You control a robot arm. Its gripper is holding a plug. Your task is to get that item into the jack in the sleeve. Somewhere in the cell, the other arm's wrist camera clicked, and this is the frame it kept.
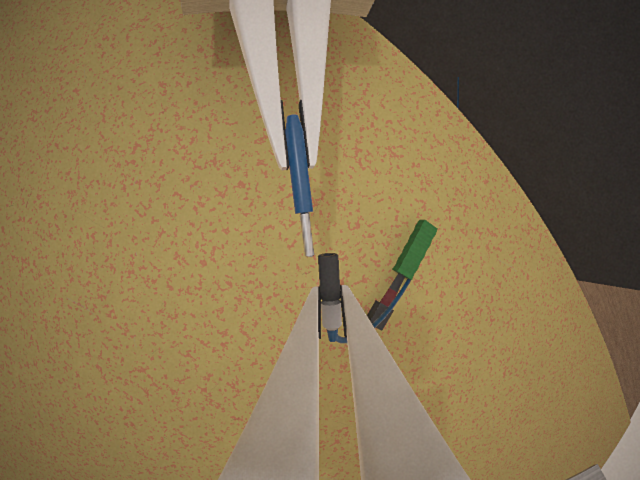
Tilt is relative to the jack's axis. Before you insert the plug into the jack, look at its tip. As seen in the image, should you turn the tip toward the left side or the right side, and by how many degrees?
The left side, 4 degrees
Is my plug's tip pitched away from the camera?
No.
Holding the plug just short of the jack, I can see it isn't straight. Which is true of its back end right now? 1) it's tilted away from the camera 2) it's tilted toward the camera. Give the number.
1
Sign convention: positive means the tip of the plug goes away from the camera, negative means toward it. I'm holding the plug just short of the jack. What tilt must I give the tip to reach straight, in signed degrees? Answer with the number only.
7
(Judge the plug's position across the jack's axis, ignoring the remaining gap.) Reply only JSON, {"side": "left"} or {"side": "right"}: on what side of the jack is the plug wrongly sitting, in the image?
{"side": "left"}
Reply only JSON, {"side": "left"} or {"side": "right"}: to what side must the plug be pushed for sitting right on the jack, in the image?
{"side": "right"}
